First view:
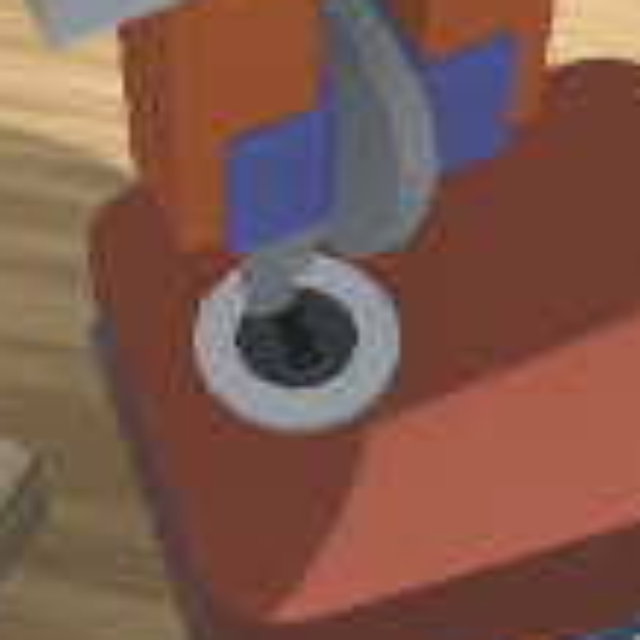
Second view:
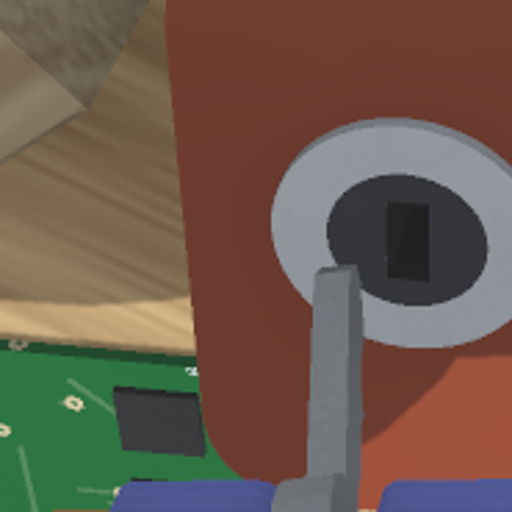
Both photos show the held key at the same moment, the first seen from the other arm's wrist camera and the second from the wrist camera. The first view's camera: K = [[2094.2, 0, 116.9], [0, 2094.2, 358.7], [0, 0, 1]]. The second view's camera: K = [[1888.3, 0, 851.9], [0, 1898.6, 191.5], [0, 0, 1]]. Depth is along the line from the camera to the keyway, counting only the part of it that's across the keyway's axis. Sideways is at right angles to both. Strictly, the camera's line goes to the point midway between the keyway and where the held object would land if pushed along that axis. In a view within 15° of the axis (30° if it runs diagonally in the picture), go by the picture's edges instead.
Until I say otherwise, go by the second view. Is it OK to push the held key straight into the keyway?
Not yet. Swing the held key's rear end 14 degrees to the left and 5 degrees toward the viewer, pivoting on its tip. Twist it 7 degrees clockwise, as seen from its rear end. Shift the held key 4 mm to the right. Then push it straight in.
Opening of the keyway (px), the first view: (296, 337)
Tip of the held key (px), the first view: (258, 304)
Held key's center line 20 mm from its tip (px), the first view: (307, 205)
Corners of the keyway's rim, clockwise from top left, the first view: (269, 312), (300, 304), (323, 361), (292, 370)
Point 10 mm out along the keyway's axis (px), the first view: (296, 283)
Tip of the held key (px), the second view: (340, 274)
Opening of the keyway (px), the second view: (407, 241)
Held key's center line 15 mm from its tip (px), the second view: (337, 428)
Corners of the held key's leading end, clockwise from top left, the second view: (321, 267), (355, 263), (360, 281), (326, 286)
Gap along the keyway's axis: 7 mm
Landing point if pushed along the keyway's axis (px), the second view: (360, 225)
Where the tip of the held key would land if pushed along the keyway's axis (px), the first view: (259, 338)
